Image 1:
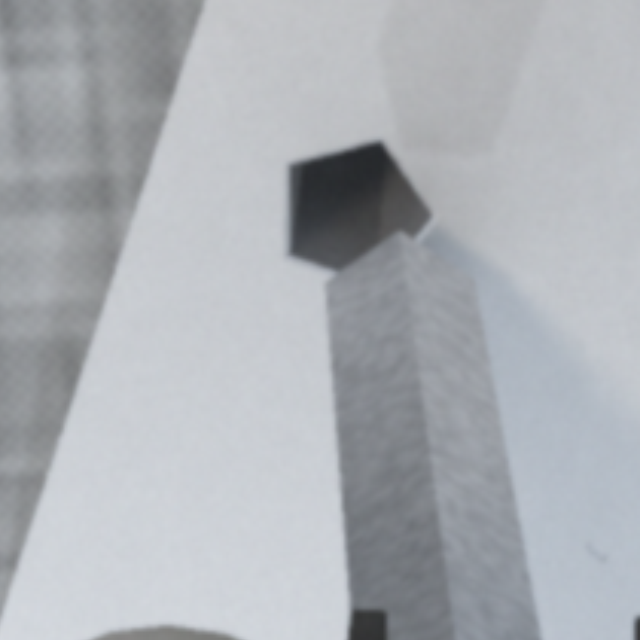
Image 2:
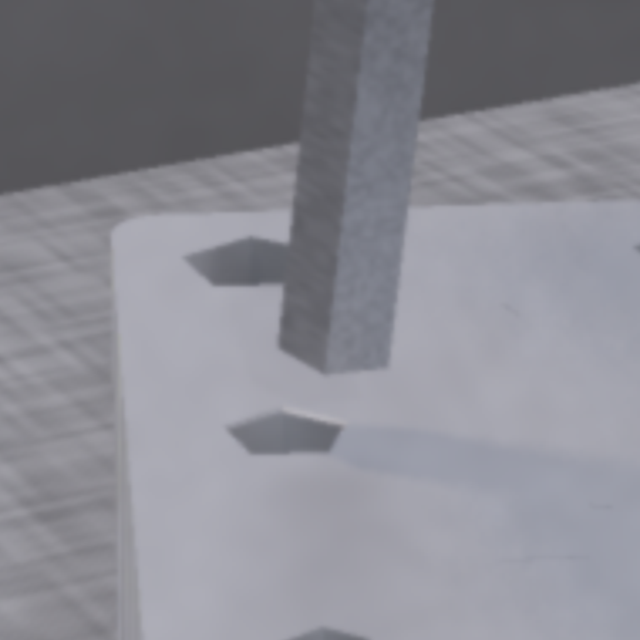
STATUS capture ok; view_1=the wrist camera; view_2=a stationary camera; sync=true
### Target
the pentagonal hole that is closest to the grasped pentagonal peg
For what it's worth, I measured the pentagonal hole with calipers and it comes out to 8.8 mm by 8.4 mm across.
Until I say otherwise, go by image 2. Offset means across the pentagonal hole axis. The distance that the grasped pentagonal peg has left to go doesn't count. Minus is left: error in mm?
4 mm

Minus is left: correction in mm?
-4 mm

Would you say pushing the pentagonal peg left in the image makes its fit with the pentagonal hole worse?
No

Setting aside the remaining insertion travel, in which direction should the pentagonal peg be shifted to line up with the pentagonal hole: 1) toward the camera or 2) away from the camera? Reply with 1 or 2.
2

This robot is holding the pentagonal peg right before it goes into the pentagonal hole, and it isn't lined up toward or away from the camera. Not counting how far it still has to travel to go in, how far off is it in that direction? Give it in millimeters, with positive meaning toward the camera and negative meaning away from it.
+1 mm

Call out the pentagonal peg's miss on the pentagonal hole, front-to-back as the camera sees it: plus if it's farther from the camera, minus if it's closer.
-1 mm

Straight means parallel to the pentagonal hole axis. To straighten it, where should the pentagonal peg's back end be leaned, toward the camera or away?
It should be leaned away from the camera.

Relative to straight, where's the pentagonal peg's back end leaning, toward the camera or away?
It's leaning toward the camera.

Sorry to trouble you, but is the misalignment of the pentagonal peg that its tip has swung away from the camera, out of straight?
Yes

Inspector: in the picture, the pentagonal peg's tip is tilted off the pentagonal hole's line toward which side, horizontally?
Left

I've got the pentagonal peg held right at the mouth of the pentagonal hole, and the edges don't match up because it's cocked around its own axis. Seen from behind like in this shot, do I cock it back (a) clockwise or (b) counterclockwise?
a

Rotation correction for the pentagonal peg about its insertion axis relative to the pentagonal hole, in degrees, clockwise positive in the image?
+20

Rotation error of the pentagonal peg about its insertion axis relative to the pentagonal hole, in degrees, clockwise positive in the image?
-20
